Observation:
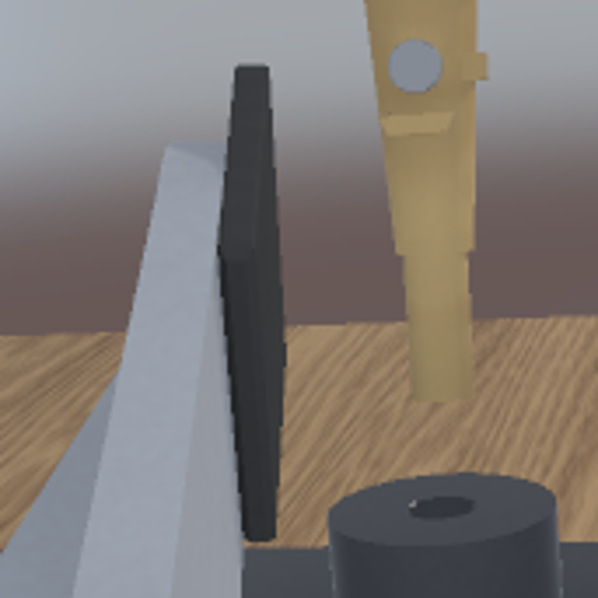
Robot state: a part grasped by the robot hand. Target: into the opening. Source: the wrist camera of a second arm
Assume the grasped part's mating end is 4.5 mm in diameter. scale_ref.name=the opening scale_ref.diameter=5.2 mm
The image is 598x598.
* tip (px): (443, 397)
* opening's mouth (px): (441, 507)
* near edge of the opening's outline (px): (442, 518)
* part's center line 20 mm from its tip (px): (427, 115)
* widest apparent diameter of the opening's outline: 69 px
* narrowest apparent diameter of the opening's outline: 21 px
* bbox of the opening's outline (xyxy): [406, 496, 476, 518]
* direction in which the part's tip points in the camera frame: [0.06, 0.99, 0.11]
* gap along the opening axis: 9.4 mm
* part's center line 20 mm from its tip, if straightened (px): (422, 118)
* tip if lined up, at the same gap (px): (432, 384)
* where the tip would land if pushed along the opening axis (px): (452, 523)

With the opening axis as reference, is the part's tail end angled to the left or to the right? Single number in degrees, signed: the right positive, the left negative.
1

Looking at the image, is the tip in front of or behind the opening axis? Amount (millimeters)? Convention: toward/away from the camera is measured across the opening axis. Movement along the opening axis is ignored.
in front, 4.0 mm

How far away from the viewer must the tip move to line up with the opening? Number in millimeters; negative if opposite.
4.0

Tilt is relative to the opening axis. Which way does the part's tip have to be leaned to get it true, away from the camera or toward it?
Away

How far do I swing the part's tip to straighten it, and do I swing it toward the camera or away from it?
6°, away from the camera
